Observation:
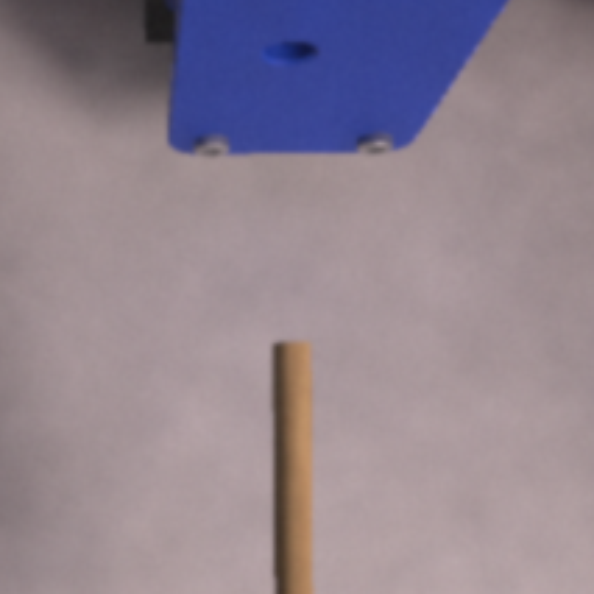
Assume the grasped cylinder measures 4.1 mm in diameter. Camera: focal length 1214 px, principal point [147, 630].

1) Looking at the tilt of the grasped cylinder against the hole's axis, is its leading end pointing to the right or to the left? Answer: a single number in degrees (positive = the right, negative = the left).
0
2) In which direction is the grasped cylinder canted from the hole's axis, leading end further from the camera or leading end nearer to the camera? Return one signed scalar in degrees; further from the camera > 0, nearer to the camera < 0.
0
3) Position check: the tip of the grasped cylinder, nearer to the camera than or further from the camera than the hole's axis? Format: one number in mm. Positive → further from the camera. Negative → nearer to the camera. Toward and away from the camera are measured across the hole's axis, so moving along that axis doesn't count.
-0.5
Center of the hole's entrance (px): [289, 53]
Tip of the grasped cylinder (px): [291, 344]
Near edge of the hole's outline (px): [289, 43]
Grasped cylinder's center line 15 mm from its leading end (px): [292, 487]
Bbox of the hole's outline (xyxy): [264, 43, 315, 64]
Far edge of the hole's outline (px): [289, 64]
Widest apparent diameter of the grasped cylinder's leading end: 39 px
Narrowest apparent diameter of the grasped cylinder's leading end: 7 px
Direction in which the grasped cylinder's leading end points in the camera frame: [-0.01, -1.00, -0.06]
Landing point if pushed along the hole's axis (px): [289, 51]
